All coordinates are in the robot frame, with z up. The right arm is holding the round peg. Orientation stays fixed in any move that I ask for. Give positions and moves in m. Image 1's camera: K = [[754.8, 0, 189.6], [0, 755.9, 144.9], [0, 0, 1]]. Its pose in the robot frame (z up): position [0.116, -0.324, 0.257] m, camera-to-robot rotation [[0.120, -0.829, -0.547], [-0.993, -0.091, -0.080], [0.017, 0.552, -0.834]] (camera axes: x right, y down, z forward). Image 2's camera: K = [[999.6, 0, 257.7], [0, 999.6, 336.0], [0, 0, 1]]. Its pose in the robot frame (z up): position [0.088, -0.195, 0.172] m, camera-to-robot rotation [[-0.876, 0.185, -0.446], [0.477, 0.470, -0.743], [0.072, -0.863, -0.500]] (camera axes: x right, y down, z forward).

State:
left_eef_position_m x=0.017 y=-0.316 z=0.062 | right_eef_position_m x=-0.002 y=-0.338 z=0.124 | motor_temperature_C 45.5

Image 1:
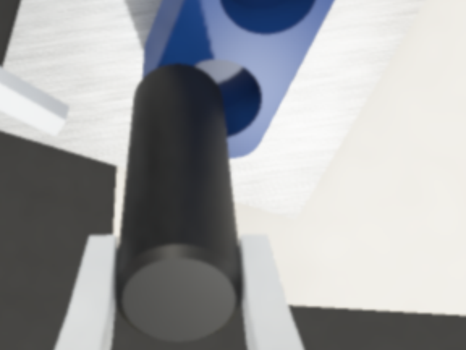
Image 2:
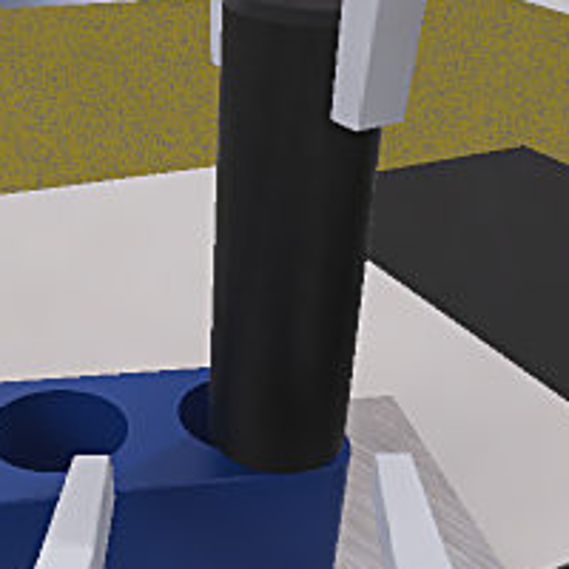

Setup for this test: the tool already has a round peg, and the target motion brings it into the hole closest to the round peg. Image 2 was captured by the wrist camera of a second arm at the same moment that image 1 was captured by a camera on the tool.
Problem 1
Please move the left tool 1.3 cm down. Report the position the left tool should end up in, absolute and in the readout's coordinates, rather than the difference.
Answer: x=0.017 y=-0.316 z=0.049

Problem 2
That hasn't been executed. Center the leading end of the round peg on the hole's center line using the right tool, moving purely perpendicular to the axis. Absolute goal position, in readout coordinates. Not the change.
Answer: x=-0.001 y=-0.350 z=0.124
